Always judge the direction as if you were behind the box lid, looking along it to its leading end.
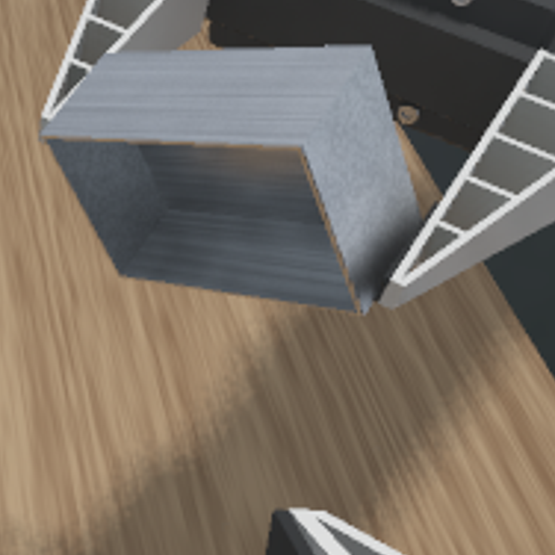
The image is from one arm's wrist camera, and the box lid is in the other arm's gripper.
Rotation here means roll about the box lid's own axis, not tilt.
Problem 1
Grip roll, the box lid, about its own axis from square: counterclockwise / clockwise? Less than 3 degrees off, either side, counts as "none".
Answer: clockwise

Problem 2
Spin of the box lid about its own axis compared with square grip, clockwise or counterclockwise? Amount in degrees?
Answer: 29 degrees clockwise
